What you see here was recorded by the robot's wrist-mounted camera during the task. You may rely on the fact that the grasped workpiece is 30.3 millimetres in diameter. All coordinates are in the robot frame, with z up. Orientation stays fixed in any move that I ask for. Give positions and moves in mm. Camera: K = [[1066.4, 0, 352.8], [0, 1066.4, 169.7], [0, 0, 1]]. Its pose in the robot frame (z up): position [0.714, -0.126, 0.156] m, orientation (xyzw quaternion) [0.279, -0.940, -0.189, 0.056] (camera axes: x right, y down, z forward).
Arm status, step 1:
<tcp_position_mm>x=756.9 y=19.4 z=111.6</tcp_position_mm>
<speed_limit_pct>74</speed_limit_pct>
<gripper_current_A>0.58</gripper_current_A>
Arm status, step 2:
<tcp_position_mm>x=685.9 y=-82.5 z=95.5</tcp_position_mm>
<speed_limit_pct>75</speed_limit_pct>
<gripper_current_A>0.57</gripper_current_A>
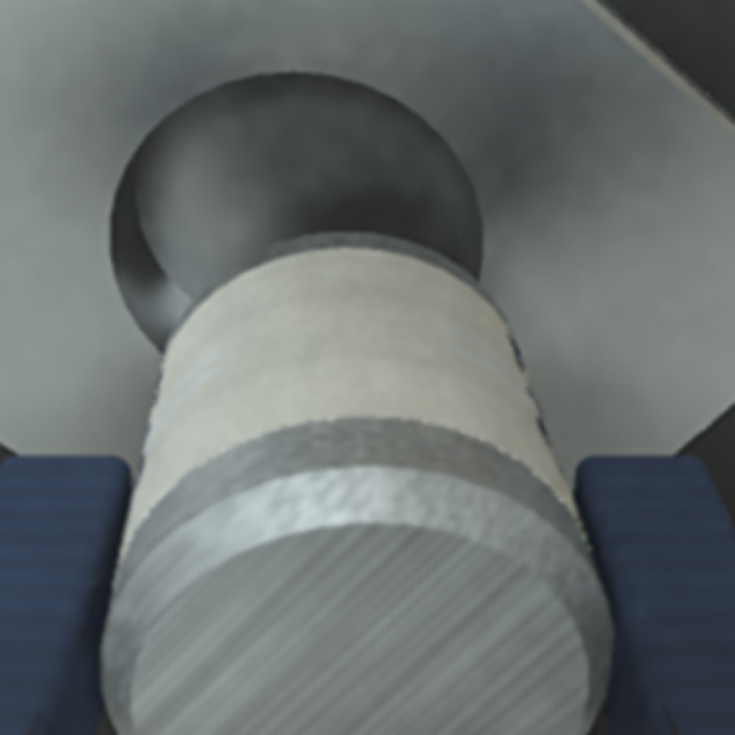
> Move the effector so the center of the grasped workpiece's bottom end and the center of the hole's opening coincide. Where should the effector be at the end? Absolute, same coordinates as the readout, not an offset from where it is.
x=693.5 y=-86.6 z=86.0
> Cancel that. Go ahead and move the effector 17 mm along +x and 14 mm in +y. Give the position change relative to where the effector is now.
x=17.0 y=14.0 z=0.0
